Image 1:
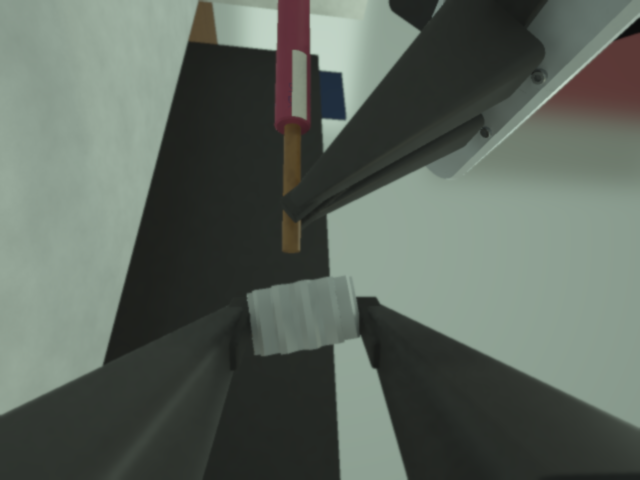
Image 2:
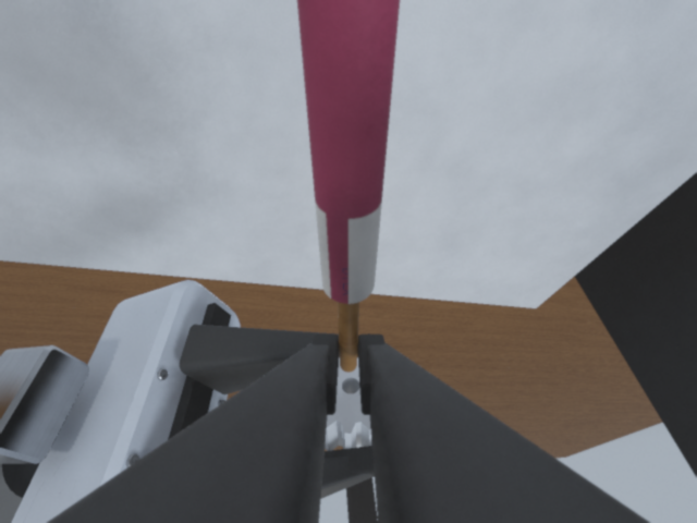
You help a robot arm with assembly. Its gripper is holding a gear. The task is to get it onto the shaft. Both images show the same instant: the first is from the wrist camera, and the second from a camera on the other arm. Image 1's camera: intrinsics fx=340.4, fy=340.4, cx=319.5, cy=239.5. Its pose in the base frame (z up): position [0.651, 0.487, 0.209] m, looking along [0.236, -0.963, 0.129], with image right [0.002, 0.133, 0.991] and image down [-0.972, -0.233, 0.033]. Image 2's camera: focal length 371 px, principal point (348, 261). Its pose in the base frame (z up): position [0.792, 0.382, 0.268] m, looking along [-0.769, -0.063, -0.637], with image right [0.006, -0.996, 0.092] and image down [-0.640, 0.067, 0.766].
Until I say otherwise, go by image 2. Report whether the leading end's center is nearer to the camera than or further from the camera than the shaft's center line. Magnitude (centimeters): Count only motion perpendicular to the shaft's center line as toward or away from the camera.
0.3 cm nearer
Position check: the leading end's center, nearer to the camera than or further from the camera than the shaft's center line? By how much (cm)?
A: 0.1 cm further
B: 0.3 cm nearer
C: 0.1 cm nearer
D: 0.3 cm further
B
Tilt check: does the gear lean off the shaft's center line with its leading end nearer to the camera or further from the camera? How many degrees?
9° further
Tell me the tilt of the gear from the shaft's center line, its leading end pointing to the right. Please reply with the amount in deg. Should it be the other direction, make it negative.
-1
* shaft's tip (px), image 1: (291, 251)
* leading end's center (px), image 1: (300, 285)
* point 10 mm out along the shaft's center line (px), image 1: (290, 281)
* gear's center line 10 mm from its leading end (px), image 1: (305, 316)
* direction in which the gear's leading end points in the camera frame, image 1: [-0.17, -0.97, 0.20]
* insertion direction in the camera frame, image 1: [-0.01, -0.97, 0.23]
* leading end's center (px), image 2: (350, 385)
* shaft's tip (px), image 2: (348, 364)
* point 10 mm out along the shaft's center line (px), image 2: (348, 376)
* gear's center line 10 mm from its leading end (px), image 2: (351, 400)
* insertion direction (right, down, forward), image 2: [0.00, -0.65, -0.76]
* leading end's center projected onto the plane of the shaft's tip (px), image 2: (350, 372)
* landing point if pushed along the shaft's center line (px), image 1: (300, 251)
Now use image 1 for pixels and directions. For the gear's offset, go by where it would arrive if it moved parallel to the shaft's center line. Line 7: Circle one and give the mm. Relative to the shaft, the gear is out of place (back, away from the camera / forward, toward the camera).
Back, away from the camera, 1 mm
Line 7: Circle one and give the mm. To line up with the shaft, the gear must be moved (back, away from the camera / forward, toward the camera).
Forward, toward the camera, 1 mm
